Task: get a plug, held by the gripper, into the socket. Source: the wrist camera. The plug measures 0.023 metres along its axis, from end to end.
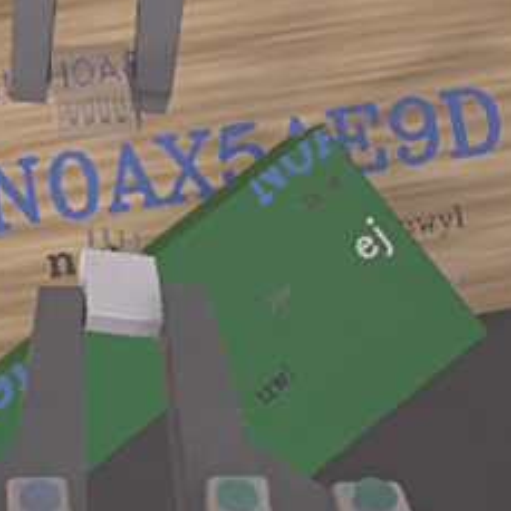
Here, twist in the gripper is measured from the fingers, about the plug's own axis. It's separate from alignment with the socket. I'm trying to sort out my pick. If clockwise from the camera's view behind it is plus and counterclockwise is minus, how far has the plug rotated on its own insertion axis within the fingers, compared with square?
11°

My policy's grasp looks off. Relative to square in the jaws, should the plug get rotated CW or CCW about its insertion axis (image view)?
CCW

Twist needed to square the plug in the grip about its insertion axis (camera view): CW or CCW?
CCW

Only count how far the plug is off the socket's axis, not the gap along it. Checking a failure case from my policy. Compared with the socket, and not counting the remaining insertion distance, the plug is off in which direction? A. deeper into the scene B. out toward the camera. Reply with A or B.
A

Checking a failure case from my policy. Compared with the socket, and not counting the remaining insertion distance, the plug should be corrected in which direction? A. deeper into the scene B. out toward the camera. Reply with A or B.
B

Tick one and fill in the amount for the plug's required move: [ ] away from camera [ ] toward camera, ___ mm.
Toward camera, 16 mm

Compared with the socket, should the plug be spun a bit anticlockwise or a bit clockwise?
anticlockwise

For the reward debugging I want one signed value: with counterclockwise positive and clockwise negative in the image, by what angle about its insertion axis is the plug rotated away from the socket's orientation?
-11°

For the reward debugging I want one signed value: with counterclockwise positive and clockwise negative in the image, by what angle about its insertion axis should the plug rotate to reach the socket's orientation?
11°

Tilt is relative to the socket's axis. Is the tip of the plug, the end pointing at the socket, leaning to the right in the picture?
Yes
